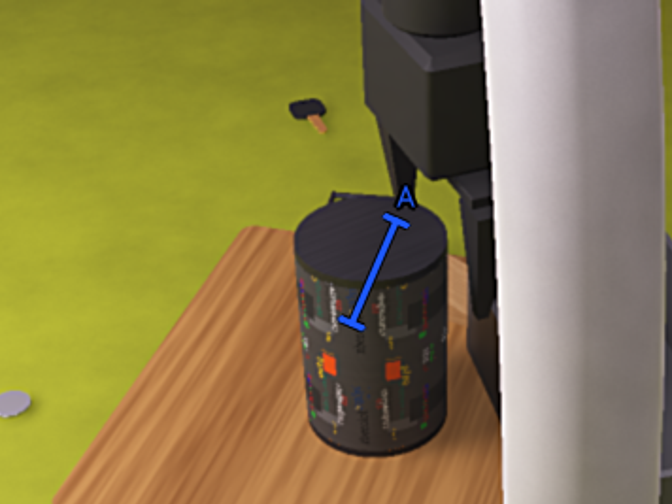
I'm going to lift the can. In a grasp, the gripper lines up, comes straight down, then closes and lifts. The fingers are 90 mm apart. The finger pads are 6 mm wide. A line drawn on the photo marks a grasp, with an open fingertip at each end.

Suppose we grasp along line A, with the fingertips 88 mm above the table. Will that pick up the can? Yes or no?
Yes
